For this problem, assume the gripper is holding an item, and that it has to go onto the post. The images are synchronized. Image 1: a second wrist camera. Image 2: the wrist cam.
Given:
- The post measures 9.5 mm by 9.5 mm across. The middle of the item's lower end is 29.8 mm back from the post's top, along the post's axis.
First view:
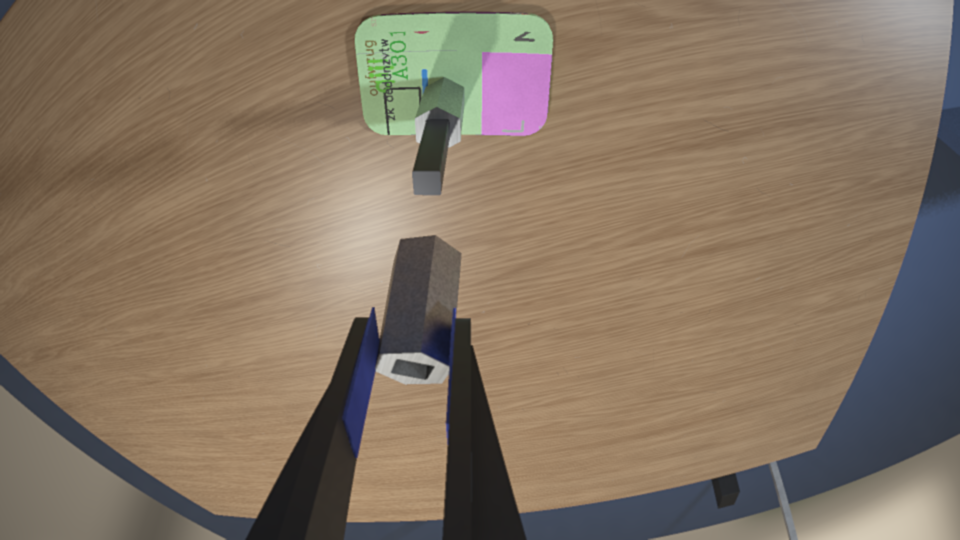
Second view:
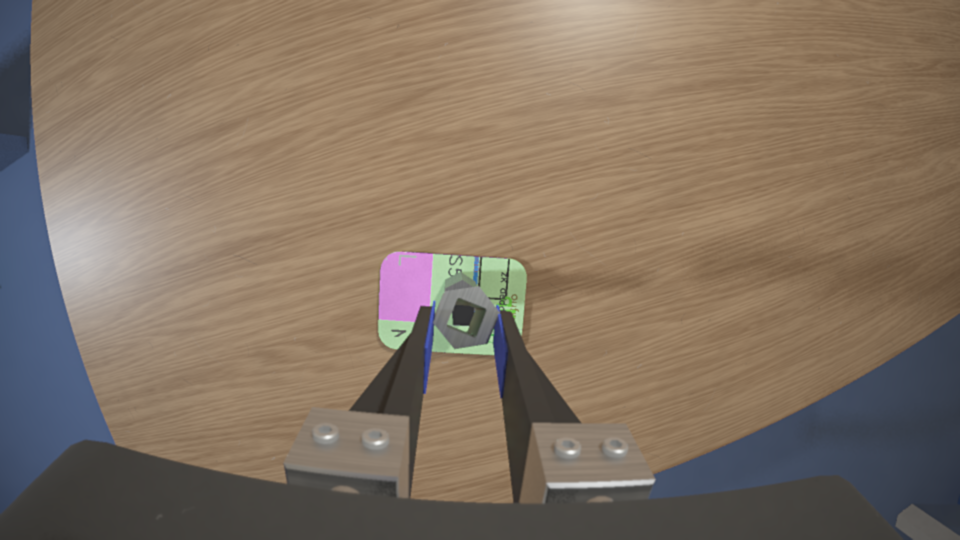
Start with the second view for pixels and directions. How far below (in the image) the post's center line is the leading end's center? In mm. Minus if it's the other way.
-7
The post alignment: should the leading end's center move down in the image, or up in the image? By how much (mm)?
Down, 7 mm
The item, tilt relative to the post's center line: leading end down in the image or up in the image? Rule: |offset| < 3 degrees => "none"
Down
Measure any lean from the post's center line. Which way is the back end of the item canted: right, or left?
It's canted right.
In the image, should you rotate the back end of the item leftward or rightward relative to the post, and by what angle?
Leftward, 2.3°
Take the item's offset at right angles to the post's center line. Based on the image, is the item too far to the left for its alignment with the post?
Yes
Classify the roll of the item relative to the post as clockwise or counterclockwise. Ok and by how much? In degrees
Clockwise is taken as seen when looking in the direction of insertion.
Clockwise, 18.2 degrees
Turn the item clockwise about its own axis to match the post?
No
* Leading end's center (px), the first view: [427, 255]
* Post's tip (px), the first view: [426, 183]
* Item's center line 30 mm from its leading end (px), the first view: [415, 347]
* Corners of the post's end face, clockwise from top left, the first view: [411, 171], [440, 171], [441, 195], [413, 195]
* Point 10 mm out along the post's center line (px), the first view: [423, 200]
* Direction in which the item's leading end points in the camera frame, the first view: [0.04, -0.80, 0.59]
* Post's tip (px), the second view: [463, 315]
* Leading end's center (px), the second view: [459, 315]
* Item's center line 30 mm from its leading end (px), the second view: [465, 317]
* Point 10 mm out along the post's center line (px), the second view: [464, 320]
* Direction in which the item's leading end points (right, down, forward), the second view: [-0.10, 0.08, 0.99]
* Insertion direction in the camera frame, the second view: [-0.06, -0.12, 0.99]
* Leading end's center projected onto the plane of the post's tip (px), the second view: [458, 301]
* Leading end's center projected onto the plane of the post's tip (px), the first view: [436, 199]
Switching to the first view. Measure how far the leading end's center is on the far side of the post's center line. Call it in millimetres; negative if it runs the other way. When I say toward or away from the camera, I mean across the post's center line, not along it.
6
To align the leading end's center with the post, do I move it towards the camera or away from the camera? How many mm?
Towards, 6 mm
